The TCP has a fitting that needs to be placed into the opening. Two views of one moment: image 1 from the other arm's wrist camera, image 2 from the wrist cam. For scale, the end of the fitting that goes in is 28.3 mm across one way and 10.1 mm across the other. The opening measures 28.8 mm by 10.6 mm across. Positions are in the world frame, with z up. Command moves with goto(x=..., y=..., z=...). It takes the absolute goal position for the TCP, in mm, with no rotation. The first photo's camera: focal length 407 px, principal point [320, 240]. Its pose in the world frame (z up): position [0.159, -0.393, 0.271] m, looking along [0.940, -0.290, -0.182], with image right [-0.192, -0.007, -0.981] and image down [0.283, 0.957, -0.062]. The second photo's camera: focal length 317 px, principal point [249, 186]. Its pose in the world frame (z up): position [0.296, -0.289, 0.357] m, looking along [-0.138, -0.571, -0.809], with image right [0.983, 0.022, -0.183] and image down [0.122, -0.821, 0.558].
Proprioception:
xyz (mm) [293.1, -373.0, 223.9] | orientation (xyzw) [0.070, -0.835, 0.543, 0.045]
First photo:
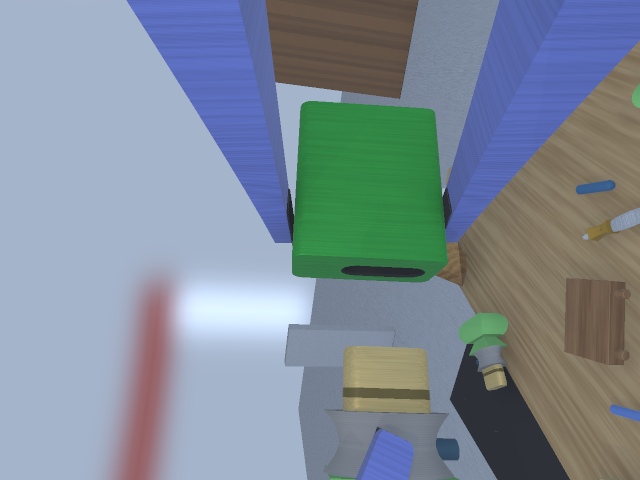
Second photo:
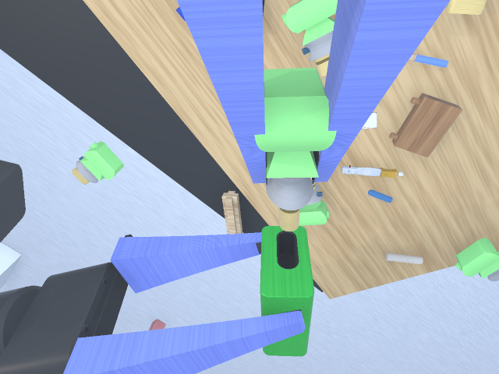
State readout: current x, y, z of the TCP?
[293.1, -373.0, 223.9]
